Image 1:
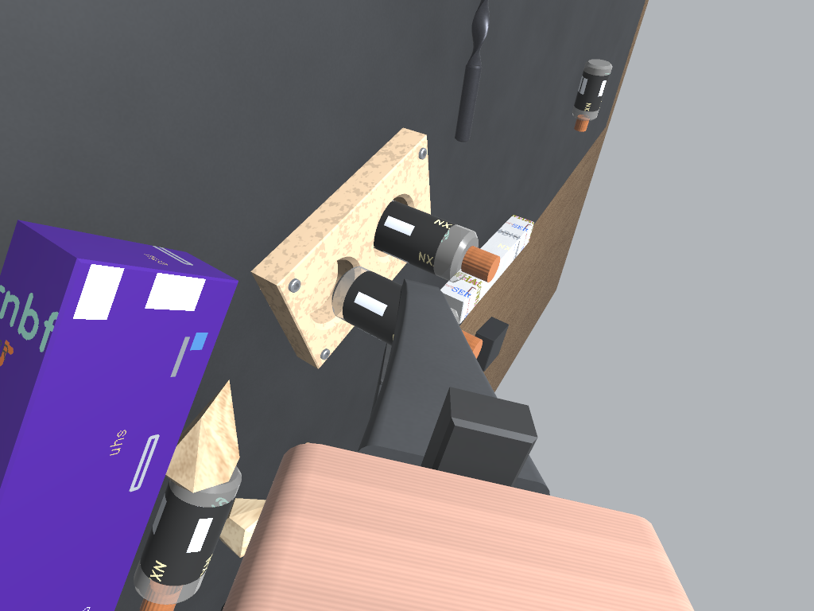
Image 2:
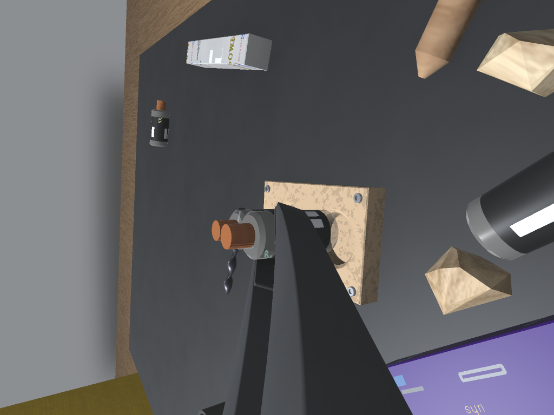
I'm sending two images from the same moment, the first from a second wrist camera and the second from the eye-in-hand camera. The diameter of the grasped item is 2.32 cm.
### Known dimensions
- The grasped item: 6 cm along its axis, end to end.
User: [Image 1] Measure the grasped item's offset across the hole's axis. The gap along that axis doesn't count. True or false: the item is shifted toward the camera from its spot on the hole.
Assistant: False
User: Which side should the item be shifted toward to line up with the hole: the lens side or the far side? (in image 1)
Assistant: the lens side
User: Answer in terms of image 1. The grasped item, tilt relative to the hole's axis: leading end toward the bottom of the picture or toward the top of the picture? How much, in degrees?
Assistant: 0 degrees
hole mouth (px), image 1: (337,293)
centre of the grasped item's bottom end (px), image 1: (346,290)
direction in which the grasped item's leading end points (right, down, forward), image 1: [-0.83, -0.40, 0.38]
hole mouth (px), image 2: (332,238)
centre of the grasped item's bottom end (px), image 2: (326,230)
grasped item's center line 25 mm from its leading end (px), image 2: (289,232)
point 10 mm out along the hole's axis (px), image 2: (318,239)
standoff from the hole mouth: 0.2 mm
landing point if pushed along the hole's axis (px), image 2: (326,230)
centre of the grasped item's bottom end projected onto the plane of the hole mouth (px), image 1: (346,290)
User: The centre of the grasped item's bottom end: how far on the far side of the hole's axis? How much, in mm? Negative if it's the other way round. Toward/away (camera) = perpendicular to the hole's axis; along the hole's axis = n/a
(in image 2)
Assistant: 4.5
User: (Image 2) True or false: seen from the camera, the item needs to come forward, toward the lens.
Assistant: True
